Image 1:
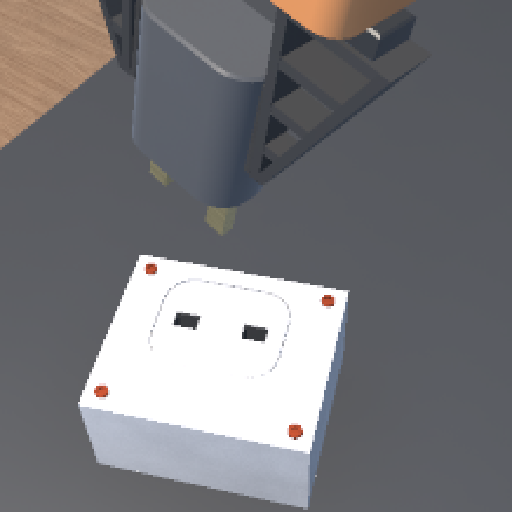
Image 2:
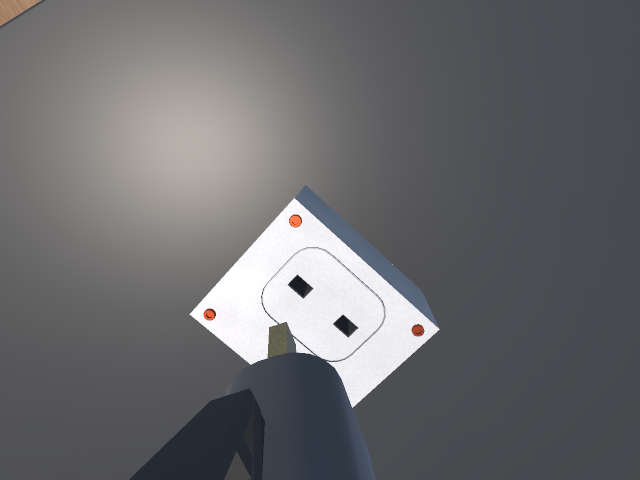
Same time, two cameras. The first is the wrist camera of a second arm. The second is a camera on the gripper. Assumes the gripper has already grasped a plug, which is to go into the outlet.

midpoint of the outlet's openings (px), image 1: (220, 326)
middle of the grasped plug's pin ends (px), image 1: (190, 201)
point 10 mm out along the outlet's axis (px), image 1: (218, 308)
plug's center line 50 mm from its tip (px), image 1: (213, 59)
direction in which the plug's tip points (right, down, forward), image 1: [-0.16, 0.58, 0.80]
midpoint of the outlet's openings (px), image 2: (323, 306)
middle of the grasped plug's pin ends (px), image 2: (298, 372)
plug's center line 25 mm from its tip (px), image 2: (303, 466)
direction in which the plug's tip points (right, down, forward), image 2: [-0.10, -0.35, 0.93]
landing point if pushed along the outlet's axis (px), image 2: (316, 289)
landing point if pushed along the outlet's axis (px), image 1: (204, 315)
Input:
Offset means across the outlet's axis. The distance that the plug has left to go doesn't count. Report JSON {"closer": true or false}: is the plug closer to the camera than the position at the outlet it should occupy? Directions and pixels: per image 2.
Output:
{"closer": true}
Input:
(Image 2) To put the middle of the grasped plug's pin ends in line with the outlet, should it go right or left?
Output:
right
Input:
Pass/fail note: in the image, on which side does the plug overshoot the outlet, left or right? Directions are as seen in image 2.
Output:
Left
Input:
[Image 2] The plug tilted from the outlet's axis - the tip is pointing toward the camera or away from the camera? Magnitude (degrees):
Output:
toward, 4.8°
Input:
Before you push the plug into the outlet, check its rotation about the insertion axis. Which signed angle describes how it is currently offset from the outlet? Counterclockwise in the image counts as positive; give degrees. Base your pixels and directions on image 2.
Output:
-30.2°
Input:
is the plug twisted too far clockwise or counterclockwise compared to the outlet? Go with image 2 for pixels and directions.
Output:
clockwise
